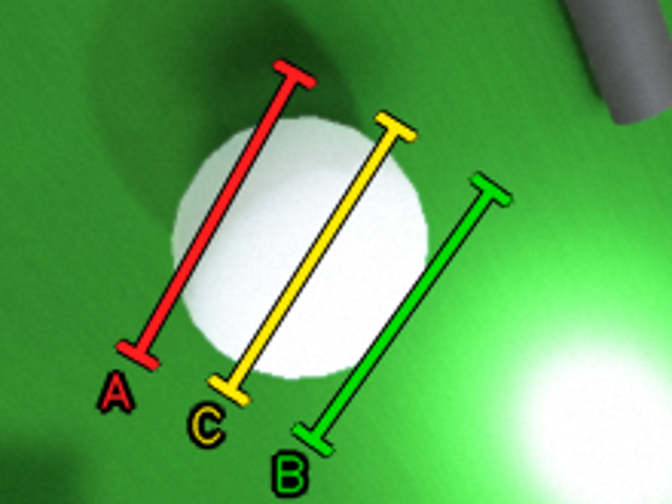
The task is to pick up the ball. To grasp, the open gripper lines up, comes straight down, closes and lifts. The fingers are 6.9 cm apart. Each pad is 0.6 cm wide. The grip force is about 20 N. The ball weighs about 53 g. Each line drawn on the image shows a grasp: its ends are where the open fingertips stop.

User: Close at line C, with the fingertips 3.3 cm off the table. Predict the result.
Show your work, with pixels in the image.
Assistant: Open fingertips: (229, 390) and (396, 126)
Way in: clear.
The fingers overlap it by 2.2 cm from their tips.
Width at the pads: 5.3 cm
Once gripped, the pads press on it about 10° from head-on.
Weight: about 53 g
Center of mass: (298, 251), 0.2 cm horizontally from the middle of where it's gripped
The pads can hold that.
Answer: It's held firmly, and lifts cleanly.
